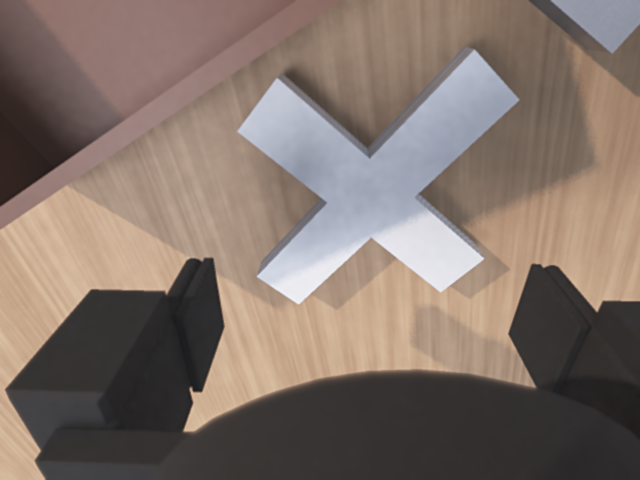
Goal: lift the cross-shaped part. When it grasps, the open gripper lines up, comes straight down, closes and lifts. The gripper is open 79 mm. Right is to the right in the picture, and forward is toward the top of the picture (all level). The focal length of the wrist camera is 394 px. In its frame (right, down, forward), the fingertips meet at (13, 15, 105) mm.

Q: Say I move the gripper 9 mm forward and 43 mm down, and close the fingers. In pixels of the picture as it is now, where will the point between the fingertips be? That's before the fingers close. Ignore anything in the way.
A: (361, 197)

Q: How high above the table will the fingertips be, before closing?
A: 5 mm

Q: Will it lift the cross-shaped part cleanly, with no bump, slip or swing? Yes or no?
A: Yes
